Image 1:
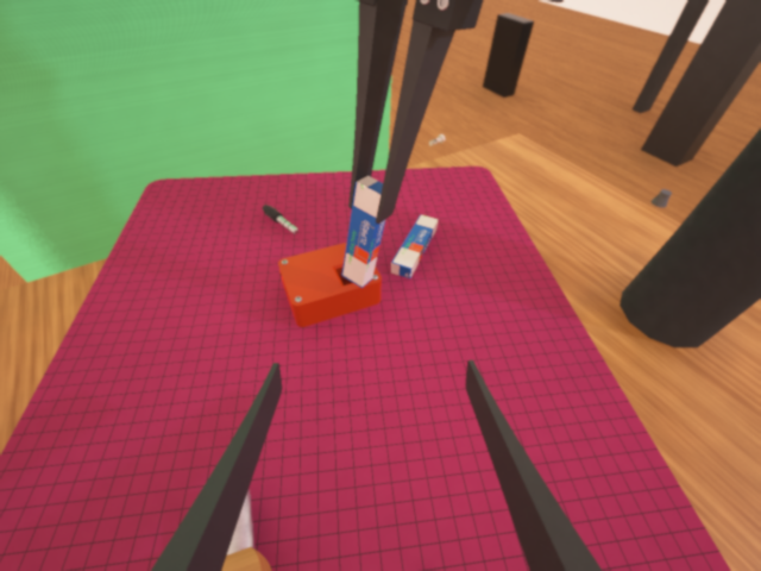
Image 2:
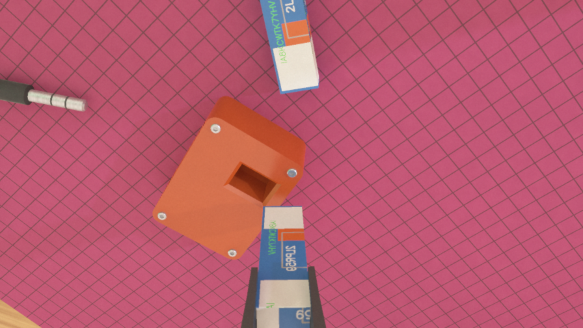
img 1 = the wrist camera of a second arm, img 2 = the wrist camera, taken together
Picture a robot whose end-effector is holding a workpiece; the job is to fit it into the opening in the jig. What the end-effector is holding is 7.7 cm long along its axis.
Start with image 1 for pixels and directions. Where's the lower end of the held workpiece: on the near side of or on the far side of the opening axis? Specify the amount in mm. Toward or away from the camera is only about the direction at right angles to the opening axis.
Near side, 17.9 mm

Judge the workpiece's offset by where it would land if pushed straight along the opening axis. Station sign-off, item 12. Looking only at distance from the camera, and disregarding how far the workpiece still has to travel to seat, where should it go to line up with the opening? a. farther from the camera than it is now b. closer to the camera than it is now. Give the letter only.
a

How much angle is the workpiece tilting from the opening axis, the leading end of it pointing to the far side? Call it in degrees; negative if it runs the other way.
-3

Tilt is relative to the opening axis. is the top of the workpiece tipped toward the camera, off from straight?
no

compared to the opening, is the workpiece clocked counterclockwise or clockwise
counterclockwise

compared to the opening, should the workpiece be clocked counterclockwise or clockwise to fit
clockwise

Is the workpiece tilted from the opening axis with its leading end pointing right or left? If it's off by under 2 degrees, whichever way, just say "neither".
Left

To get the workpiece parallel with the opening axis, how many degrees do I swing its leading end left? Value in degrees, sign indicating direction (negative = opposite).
-9
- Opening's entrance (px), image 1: (347, 273)
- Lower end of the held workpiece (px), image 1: (356, 277)
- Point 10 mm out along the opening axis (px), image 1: (347, 264)
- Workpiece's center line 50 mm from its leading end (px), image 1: (367, 222)
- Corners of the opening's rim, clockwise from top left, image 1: (335, 267), (351, 262), (360, 279), (343, 284)
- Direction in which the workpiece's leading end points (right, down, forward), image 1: [-0.18, 0.71, 0.68]
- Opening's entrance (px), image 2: (251, 185)
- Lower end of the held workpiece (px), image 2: (282, 217)
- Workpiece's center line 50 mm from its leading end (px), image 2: (283, 276)
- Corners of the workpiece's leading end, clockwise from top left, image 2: (263, 205), (301, 205), (301, 228), (263, 229)
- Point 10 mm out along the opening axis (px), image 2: (248, 196)
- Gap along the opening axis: 13.3 mm
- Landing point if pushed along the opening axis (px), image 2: (284, 202)
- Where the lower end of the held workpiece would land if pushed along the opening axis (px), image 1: (357, 289)

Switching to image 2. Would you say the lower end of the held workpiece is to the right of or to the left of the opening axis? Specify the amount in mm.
Right, 18.2 mm

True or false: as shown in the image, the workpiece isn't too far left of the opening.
True
